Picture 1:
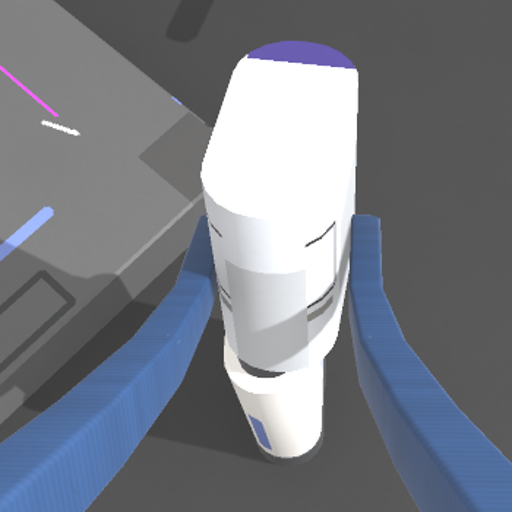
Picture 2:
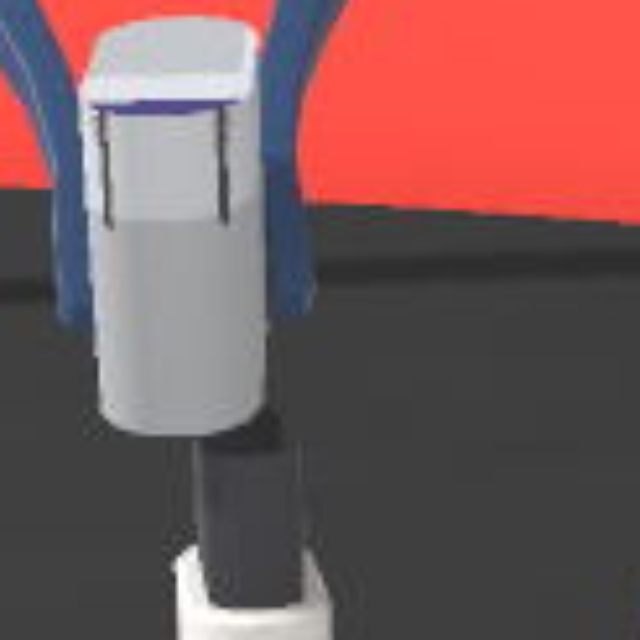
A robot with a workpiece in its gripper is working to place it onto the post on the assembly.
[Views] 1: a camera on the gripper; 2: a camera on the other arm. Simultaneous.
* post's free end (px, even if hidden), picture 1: x=261, y=273
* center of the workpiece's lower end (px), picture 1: x=292, y=282
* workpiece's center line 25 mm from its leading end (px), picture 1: x=284, y=141
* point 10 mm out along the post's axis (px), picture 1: x=253, y=241
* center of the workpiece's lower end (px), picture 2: x=186, y=368
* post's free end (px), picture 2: x=244, y=430
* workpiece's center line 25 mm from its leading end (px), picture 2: x=172, y=94
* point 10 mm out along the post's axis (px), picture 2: x=239, y=315
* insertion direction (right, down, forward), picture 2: [0.03, 0.95, 0.30]
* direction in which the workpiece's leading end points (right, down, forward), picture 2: [0.02, 0.84, 0.54]
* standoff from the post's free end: 5 mm
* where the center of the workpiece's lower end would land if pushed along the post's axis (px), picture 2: x=189, y=425
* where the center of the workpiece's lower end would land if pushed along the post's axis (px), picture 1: x=294, y=297

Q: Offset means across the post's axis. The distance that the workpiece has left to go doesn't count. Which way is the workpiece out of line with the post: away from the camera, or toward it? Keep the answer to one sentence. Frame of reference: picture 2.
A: It is out of line away from the camera.

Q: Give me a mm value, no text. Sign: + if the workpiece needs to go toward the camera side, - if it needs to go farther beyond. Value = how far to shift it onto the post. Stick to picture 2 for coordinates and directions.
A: 3

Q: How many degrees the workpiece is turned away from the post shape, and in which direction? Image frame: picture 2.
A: 7° clockwise

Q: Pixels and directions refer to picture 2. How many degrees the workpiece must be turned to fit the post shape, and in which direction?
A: 7° counterclockwise

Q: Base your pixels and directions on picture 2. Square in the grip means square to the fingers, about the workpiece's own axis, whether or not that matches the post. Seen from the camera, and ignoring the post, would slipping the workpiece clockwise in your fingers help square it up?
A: No

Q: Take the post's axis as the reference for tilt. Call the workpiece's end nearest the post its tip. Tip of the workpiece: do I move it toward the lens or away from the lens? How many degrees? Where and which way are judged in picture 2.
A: Toward the lens, 15°
